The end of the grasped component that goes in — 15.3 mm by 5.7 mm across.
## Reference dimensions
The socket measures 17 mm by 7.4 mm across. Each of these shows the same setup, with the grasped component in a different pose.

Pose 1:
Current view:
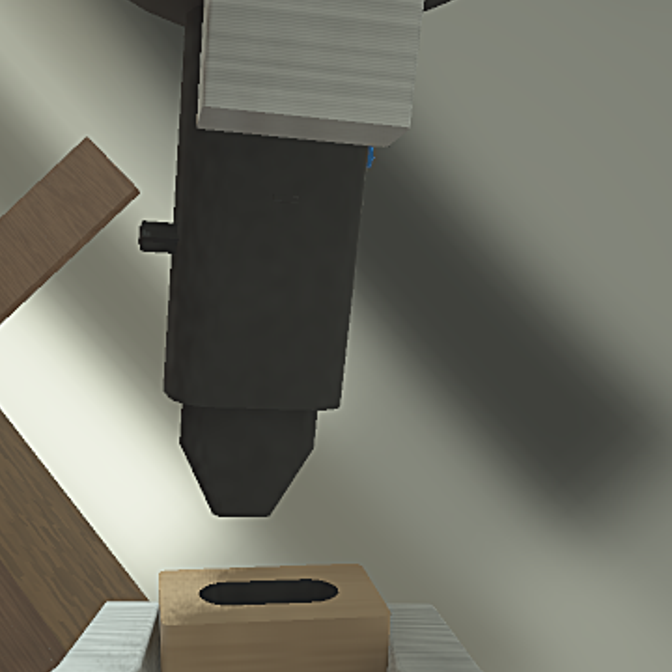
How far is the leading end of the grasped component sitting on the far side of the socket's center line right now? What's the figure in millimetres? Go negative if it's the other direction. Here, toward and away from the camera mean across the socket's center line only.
-5
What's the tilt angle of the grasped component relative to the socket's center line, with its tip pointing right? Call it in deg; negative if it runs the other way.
-5
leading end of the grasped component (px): x=241, y=513
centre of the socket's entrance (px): x=268, y=591

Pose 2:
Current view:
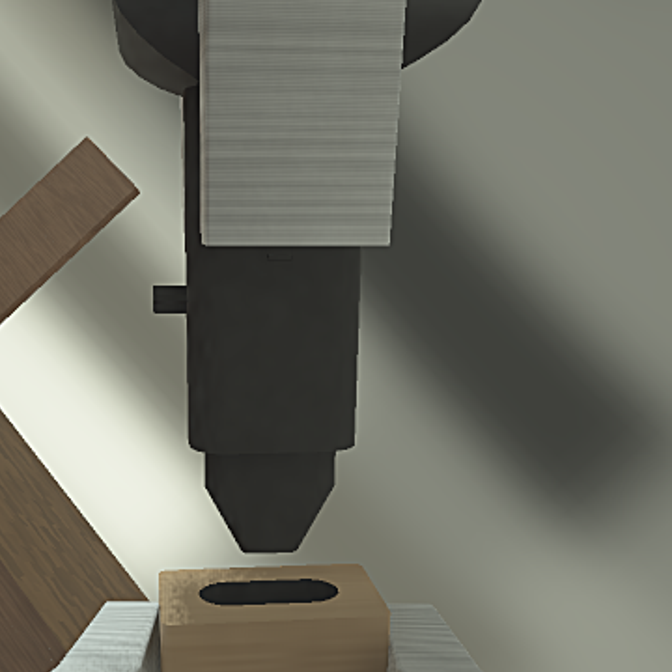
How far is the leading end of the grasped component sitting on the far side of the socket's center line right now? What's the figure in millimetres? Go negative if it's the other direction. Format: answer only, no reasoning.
0
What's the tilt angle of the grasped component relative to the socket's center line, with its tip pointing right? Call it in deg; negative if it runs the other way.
0
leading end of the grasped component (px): x=269, y=549
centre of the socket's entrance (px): x=268, y=591

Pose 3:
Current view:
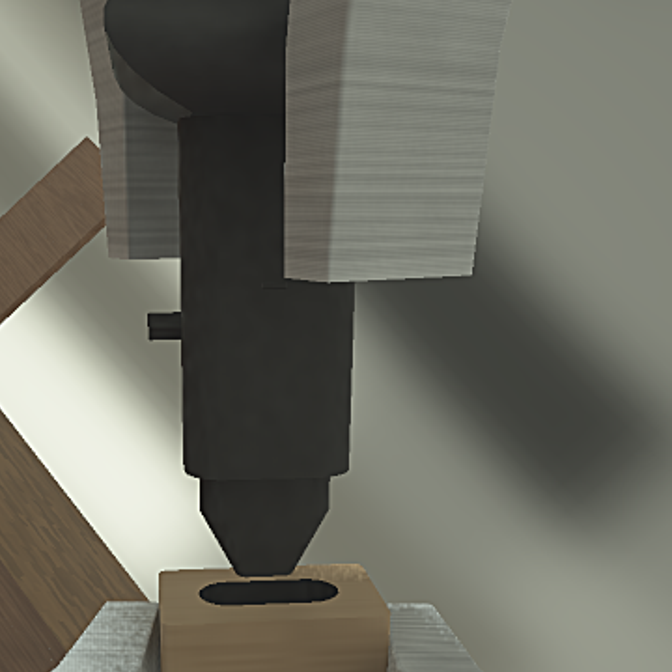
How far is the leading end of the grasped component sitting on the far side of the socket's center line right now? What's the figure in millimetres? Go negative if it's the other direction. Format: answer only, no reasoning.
0
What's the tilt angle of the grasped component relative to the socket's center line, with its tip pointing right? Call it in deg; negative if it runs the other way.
0
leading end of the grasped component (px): x=264, y=572
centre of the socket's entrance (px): x=268, y=591

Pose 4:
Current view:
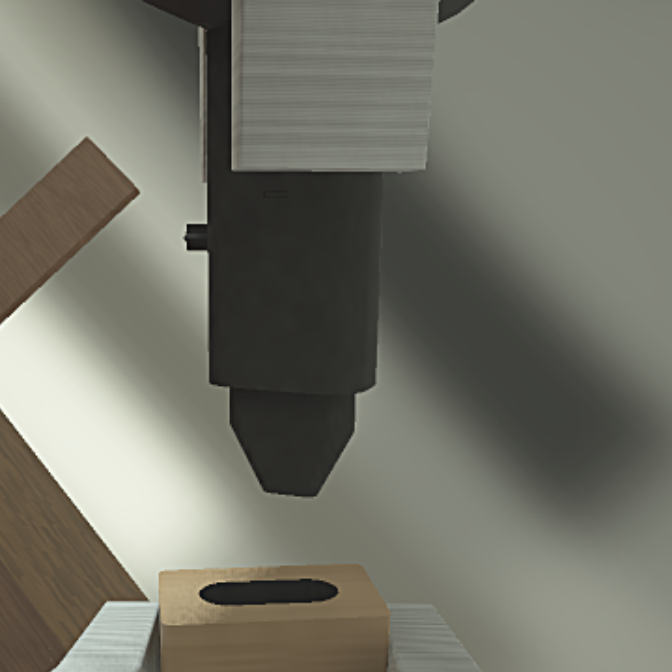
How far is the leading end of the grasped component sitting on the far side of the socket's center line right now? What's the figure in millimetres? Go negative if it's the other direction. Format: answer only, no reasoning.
+3
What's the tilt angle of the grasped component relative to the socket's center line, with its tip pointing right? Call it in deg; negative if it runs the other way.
0
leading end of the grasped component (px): x=290, y=492
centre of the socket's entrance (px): x=268, y=591

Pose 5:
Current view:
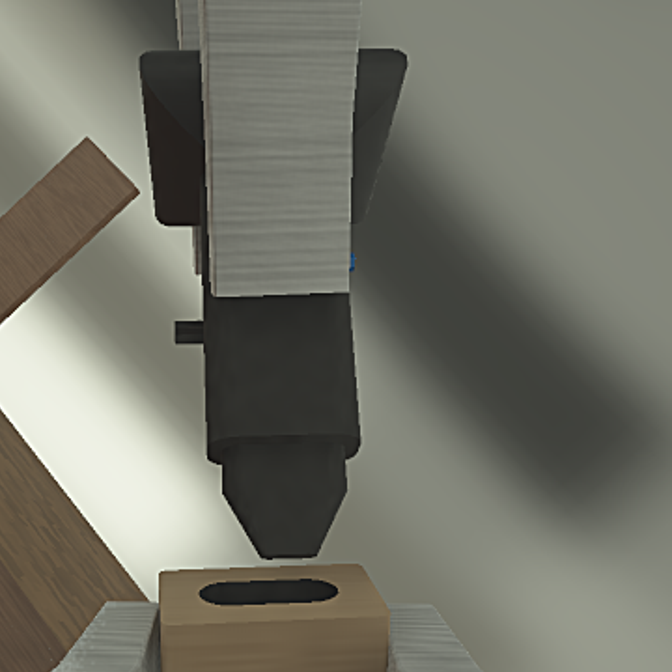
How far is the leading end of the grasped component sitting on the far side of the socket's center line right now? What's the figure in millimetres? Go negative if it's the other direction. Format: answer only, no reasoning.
0
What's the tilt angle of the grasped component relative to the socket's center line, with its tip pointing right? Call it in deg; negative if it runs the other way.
+4
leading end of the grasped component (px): x=288, y=556
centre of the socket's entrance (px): x=268, y=591

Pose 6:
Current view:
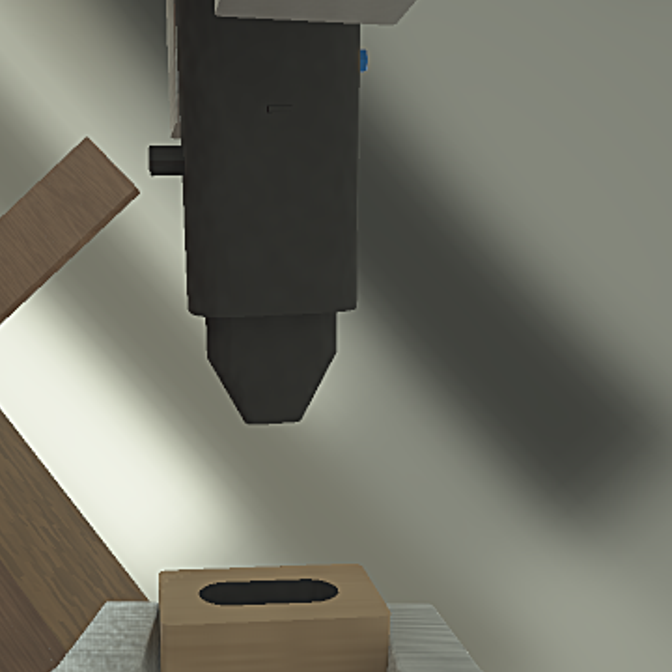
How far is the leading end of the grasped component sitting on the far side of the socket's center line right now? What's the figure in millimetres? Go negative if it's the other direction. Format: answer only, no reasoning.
+4
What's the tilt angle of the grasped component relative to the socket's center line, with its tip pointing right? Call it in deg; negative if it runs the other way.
+1
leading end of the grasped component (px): x=273, y=421
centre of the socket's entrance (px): x=268, y=591

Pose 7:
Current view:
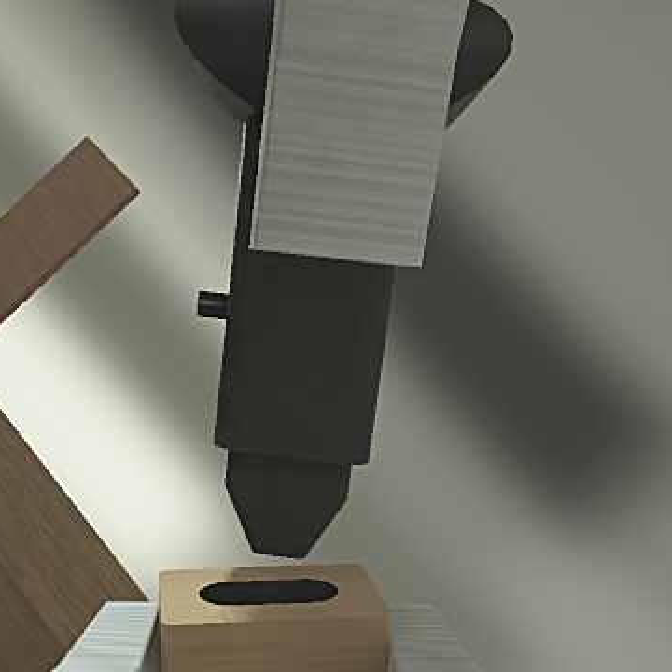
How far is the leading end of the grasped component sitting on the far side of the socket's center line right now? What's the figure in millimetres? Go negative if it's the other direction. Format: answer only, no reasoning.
+5
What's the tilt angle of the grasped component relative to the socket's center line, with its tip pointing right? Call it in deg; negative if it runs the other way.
-6
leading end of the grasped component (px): x=278, y=553
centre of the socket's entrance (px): x=268, y=591

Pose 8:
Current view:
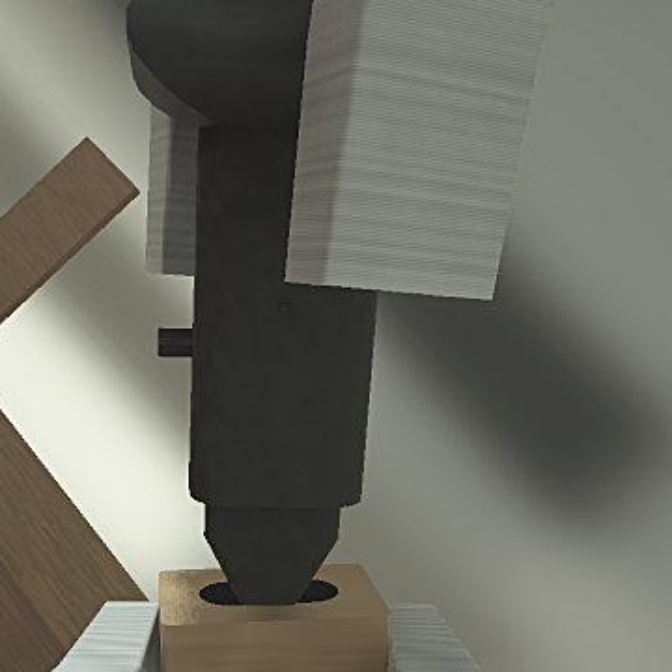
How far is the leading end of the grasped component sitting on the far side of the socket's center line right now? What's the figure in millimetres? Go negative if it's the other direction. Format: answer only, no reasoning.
-5
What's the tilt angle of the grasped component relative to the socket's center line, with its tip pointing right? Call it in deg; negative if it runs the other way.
-2
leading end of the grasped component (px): x=267, y=601
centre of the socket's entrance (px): x=268, y=591
